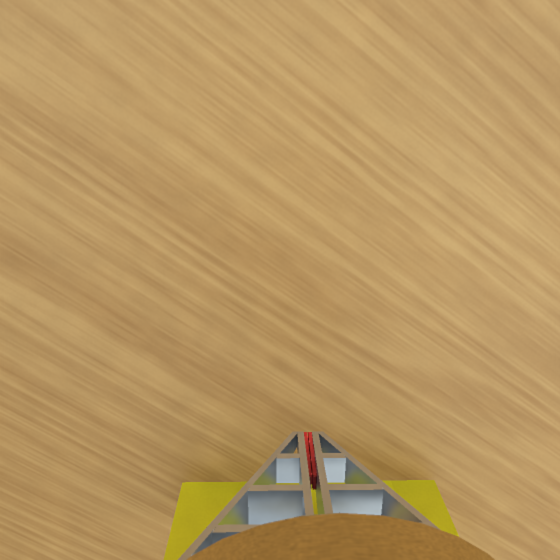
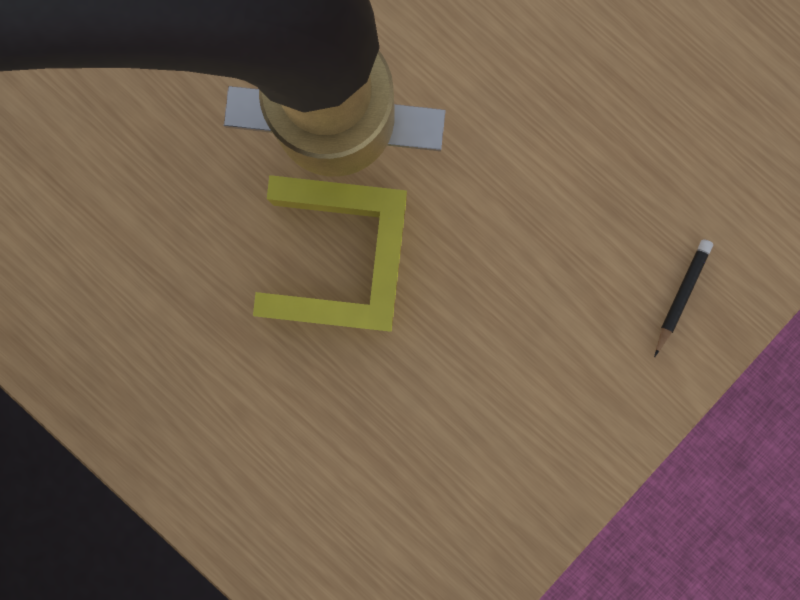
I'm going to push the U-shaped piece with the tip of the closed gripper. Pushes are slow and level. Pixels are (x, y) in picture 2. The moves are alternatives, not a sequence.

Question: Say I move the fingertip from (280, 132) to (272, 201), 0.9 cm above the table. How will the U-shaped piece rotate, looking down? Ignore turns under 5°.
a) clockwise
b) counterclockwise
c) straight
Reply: b

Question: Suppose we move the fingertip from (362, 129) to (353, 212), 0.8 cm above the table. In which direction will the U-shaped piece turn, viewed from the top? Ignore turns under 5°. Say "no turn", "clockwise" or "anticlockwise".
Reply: no turn

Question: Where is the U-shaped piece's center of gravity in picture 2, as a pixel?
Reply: (345, 256)

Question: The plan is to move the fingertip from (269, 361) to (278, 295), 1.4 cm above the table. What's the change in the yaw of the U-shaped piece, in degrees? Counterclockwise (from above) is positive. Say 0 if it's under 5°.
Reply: -9

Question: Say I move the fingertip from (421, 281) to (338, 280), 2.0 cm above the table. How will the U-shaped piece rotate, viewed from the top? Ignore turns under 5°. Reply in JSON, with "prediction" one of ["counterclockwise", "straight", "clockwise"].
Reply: {"prediction": "clockwise"}

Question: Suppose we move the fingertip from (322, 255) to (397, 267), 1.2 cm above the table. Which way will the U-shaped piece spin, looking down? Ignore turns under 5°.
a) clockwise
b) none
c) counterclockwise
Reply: b

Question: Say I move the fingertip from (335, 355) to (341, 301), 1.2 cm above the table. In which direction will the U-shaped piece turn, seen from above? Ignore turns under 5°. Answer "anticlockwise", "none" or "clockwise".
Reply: none

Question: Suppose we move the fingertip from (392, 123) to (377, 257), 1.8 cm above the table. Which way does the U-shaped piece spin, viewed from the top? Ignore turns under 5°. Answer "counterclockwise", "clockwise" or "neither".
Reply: clockwise

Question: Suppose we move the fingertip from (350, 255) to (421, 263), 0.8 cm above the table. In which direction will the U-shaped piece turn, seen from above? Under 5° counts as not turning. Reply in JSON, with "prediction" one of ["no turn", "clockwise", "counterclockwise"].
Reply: {"prediction": "no turn"}

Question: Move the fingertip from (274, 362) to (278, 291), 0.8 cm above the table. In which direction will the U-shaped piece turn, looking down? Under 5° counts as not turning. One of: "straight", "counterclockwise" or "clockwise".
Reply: clockwise

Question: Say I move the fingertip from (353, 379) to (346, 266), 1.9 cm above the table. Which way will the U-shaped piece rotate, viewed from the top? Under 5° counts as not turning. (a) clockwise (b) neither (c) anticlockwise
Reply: b

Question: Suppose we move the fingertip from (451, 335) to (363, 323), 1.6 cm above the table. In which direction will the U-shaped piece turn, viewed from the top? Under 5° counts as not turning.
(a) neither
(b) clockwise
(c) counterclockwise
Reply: b
